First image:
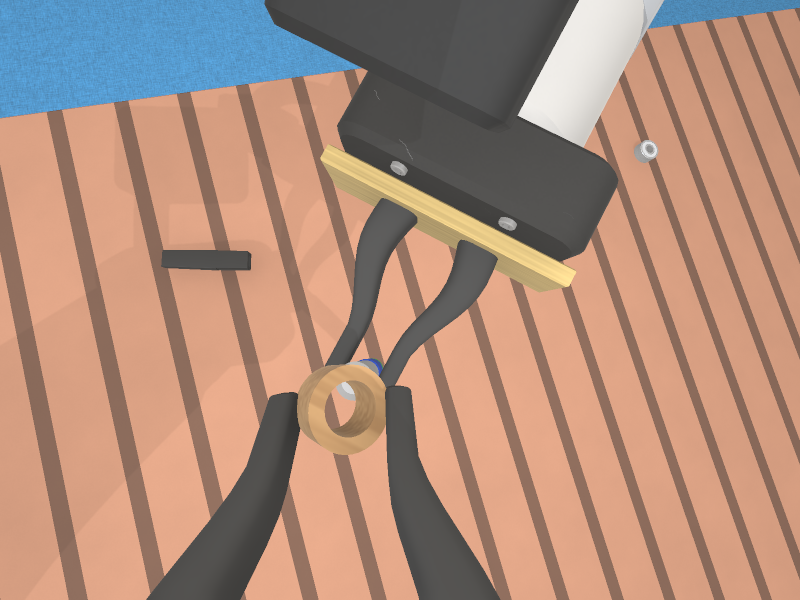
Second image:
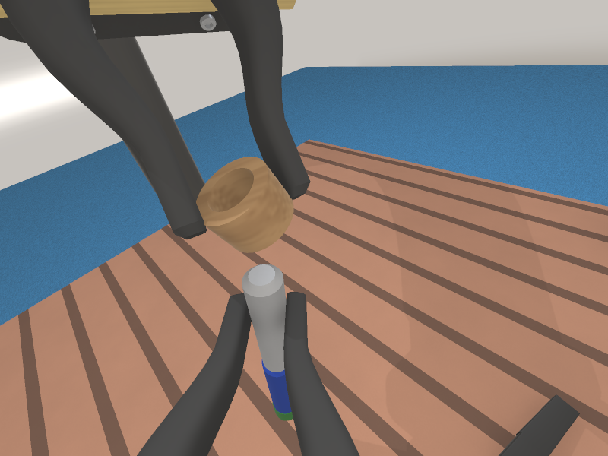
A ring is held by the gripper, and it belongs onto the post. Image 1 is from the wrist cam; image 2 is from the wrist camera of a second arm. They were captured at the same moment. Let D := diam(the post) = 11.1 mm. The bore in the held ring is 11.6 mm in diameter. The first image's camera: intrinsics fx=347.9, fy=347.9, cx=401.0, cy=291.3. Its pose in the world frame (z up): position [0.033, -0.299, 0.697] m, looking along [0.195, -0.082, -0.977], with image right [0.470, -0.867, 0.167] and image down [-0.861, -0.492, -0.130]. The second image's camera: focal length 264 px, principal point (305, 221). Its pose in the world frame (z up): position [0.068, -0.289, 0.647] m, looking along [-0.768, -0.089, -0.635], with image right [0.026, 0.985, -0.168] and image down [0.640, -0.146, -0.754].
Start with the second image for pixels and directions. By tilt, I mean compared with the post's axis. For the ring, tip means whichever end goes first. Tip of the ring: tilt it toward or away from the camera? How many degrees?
Toward, 9°

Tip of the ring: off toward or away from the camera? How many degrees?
Away, 9°

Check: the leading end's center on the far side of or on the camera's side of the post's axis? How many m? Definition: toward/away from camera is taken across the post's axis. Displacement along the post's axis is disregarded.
Far side, 0.0050 m

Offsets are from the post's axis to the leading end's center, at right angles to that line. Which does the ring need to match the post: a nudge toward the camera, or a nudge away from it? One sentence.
It needs a nudge toward the camera.

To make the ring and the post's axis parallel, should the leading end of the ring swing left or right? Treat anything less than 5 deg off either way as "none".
Left

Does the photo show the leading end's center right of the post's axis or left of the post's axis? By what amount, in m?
Right, 0.0021 m

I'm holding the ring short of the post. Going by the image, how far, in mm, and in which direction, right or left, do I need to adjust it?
2.1 mm, left

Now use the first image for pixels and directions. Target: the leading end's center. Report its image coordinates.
(333, 403)

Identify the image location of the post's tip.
(353, 381)

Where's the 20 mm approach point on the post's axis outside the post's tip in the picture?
(344, 387)

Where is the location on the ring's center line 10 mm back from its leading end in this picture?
(348, 407)

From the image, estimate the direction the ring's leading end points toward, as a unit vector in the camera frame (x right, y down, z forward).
[-0.49, 0.18, 0.85]

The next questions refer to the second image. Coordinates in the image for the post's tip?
(261, 274)

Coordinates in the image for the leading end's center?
(260, 219)

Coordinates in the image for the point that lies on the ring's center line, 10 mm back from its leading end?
(235, 194)

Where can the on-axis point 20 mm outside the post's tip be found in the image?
(249, 213)

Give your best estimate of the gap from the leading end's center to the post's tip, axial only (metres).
0.0142 m

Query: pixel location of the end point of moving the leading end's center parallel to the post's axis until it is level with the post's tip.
(267, 259)

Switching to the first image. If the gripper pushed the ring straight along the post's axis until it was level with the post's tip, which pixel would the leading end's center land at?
(341, 396)

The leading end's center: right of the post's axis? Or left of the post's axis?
Left

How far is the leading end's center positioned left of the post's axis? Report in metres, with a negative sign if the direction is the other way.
+0.0034

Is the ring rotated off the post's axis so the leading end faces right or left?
Left

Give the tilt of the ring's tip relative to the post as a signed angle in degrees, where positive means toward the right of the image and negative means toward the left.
-27°
